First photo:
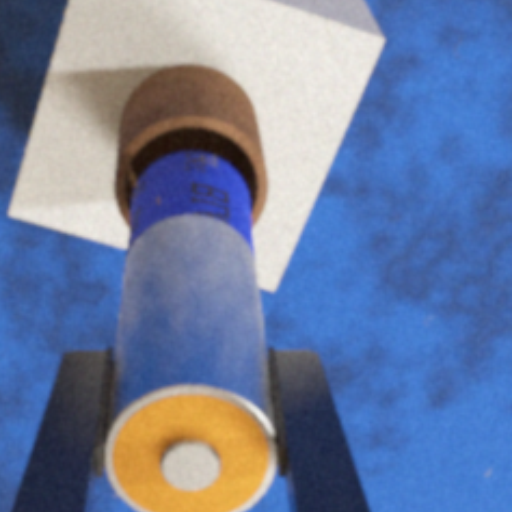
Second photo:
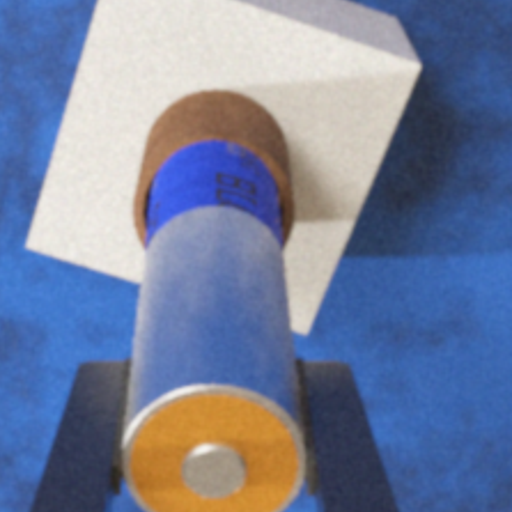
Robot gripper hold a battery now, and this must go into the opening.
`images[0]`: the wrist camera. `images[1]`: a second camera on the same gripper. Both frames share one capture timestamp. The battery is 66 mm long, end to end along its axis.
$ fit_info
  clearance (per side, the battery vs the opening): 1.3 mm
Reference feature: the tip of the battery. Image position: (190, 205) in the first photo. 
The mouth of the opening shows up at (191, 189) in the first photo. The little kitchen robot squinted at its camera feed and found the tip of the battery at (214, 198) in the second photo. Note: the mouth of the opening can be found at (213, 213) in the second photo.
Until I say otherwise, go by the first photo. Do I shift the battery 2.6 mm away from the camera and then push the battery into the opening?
No. That move goes the wrong way. Tilt the battery's rear end 2 degrees away from the camera, pivoting on its tip. Shift the battery 2.6 mm toward the camera. Then push it straight in.
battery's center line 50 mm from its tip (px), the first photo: (190, 381)
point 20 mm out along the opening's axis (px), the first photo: (193, 250)
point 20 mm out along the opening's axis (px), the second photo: (210, 270)
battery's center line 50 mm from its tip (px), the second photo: (214, 383)
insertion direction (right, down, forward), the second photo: [0.02, -0.44, 0.90]
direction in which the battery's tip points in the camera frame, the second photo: [0.00, -0.48, 0.88]
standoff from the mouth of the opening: 0.5 mm
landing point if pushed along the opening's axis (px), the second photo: (214, 197)
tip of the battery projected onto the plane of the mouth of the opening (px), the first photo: (190, 204)
